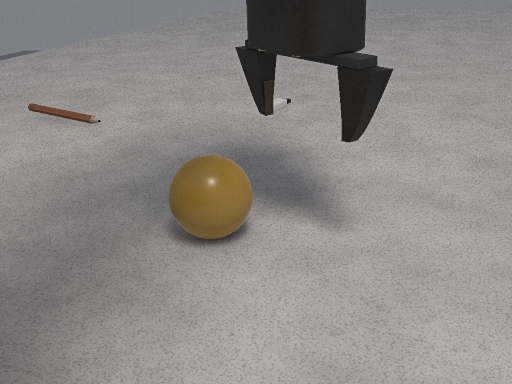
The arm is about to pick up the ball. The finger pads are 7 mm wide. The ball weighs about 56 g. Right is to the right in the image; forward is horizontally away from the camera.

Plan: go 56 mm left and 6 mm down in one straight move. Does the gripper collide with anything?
No
